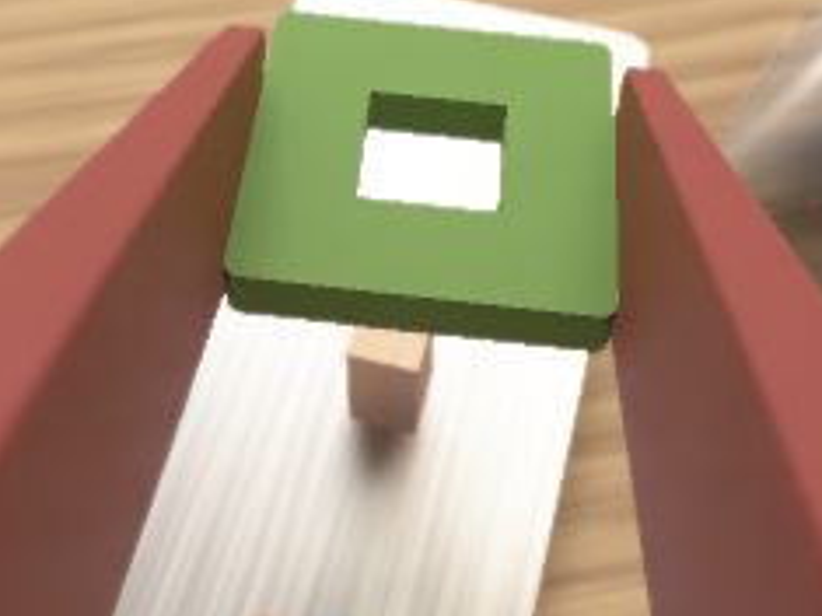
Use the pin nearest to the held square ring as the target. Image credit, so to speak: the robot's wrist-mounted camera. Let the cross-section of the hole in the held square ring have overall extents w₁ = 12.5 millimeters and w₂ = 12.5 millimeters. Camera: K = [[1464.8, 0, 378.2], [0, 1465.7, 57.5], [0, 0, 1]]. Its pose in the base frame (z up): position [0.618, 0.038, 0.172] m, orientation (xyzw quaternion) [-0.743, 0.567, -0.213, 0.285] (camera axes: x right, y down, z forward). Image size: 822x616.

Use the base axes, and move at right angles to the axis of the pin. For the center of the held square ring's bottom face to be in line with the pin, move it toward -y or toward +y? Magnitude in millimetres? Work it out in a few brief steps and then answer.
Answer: Move to the right ≈ -3.7 mm, along [0.24, -0.97, 0.00]
Move away from the viewer ≈ 11.4 mm, along [0.97, 0.24, 0.00]
y: -3.7 × -0.97 + 11.4 × 0.24 = 6.3 mm
=> +y, 6.3 mm
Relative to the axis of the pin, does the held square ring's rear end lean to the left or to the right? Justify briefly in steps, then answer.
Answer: Bottom at (429, 188)
10 mm back along its center line: (437, 112)
If it were straight, that would be at (431, 118)
The difference has a component of 6.1 px to the right
At about 11.72 px/mm, that's 6.1 / 11.72 = 0.5 mm
Its rear end leans asin(0.5 / 10) = 3° that way, so its bottom points to the left
=> right
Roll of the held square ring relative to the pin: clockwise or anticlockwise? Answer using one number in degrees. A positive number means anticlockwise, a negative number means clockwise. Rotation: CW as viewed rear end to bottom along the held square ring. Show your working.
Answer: Across its bottom, its midline runs from (253, 169) to (606, 207)
Matched to the pin, that would run from (260, 148) to (603, 230)
So it's rolled about 10° anticlockwise
=> 10
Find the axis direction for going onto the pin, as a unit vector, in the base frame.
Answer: [0.00, 0.00, -1.00]
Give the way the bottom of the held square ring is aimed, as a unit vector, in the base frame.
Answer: [-0.08, 0.03, -1.00]
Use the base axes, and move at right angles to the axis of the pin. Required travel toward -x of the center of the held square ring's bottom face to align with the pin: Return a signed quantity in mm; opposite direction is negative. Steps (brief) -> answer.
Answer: Move to the right ≈ -3.7 mm, along [0.24, -0.97, 0.00]
Move away from the viewer ≈ 11.4 mm, along [0.97, 0.24, 0.00]
x: -3.7 × 0.24 + 11.4 × 0.97 = 10.2 mm
=> -10.2
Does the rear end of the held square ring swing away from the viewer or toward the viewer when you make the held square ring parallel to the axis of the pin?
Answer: toward
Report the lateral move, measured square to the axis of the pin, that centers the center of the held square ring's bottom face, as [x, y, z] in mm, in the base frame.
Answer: [10.2, 6.3, 0.0]
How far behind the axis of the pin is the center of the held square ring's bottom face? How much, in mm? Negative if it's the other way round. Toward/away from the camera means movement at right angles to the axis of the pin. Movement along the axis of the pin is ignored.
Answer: -11.4
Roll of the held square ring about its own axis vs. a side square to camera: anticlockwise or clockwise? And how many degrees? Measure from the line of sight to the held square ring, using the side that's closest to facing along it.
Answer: 0°
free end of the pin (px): (390, 330)
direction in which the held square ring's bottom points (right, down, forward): [-0.05, 0.71, 0.70]
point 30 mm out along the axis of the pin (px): (390, 176)
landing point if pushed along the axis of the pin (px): (421, 419)
